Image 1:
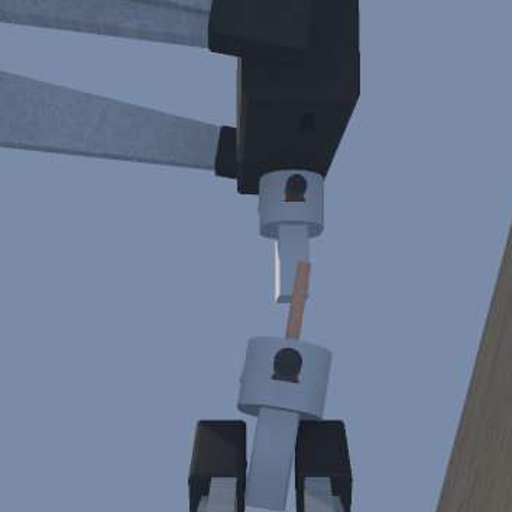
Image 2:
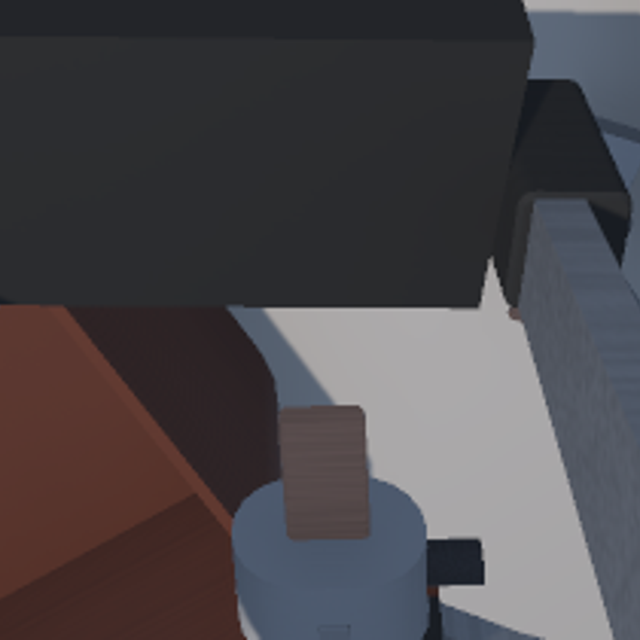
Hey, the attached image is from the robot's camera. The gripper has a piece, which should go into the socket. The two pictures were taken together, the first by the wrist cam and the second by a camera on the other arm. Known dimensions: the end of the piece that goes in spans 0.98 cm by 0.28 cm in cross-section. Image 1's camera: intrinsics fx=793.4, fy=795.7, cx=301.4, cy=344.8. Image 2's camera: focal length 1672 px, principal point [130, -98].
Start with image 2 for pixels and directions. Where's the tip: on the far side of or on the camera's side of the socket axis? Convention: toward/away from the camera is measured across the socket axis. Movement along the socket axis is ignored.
Camera's side
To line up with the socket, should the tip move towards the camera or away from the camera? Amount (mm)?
Away, 1.0 mm
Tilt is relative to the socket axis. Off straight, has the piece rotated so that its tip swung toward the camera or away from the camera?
Away from the camera
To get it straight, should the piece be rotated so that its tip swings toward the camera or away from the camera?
Toward the camera
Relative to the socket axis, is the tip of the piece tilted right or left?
Left
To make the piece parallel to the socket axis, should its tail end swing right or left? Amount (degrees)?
Left, 8 degrees
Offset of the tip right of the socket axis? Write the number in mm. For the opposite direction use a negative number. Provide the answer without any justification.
+2.4
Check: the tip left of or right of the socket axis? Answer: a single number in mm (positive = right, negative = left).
+2.4
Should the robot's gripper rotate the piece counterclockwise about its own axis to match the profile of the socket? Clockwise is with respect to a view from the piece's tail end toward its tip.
No
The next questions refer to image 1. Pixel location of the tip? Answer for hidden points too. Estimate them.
[303, 268]
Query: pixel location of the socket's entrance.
[307, 122]
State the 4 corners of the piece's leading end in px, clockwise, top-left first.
[298, 260], [311, 262], [308, 276], [296, 274]
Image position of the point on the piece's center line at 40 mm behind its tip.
[271, 460]
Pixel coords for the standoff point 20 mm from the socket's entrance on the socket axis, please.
[308, 214]
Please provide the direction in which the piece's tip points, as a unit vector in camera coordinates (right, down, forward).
[0.16, -0.96, 0.21]
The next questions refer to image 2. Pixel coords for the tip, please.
[321, 414]
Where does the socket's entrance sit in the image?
[325, 204]
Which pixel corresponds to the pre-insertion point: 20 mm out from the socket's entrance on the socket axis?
[309, 333]
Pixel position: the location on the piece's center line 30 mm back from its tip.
[333, 605]
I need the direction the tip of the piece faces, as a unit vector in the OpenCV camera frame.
[-0.10, -0.90, -0.43]
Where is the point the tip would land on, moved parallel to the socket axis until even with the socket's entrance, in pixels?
[347, 215]
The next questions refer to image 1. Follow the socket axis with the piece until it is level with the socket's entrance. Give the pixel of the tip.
[302, 118]
